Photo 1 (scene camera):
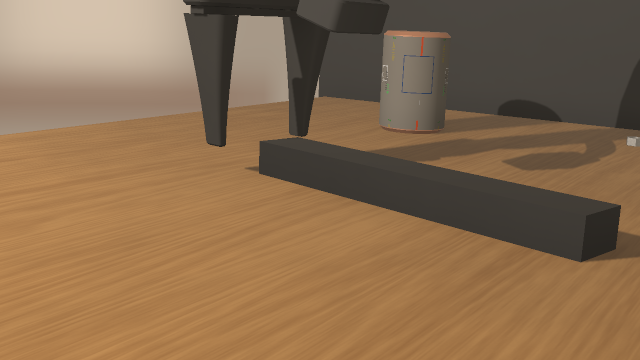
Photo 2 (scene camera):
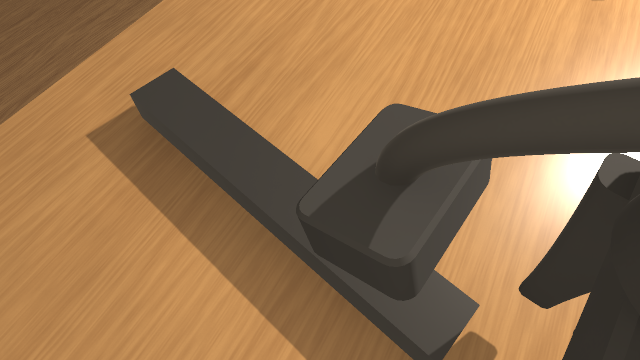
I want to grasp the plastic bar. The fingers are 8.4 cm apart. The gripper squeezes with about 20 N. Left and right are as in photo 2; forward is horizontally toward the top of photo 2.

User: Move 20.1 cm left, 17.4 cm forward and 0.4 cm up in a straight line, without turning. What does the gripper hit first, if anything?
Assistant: Nothing
